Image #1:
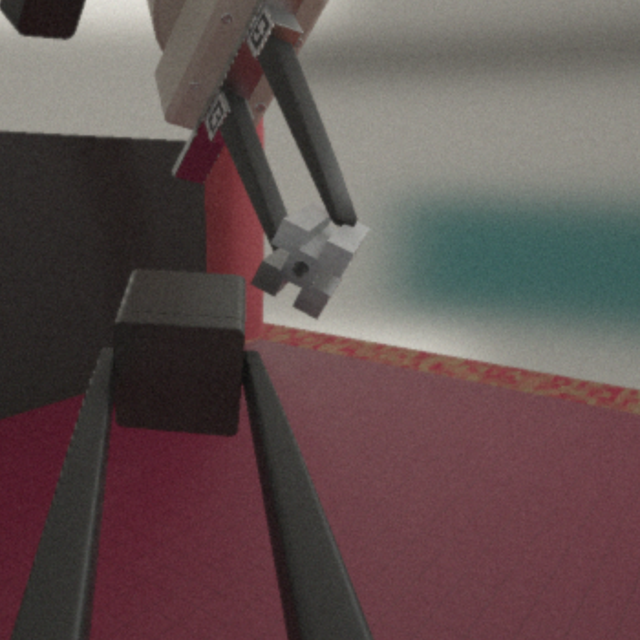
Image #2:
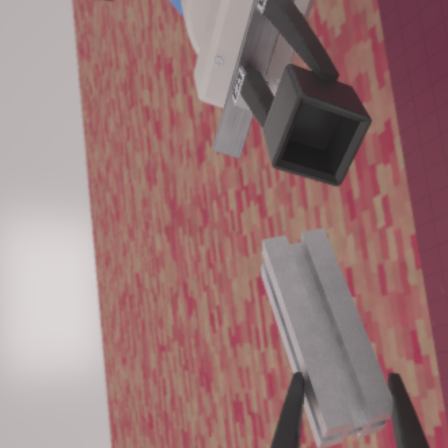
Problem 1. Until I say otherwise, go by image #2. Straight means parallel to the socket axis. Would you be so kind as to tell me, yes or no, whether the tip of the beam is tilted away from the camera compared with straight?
No

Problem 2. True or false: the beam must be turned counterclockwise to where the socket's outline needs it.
False

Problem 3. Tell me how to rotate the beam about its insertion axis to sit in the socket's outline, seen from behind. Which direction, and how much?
Clockwise, 21 degrees

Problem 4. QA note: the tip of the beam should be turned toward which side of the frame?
Right

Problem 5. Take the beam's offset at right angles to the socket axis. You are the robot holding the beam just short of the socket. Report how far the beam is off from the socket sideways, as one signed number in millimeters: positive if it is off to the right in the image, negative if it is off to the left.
-20.3 mm

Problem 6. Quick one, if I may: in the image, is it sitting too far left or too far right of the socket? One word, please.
left

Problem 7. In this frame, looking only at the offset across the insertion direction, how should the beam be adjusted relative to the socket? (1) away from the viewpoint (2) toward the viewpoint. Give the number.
2

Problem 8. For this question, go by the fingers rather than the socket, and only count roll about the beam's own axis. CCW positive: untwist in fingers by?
+8°

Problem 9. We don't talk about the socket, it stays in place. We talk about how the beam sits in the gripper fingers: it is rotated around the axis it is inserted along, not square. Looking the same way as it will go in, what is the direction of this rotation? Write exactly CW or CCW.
CW

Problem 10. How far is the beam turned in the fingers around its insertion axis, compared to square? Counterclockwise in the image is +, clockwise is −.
-8°
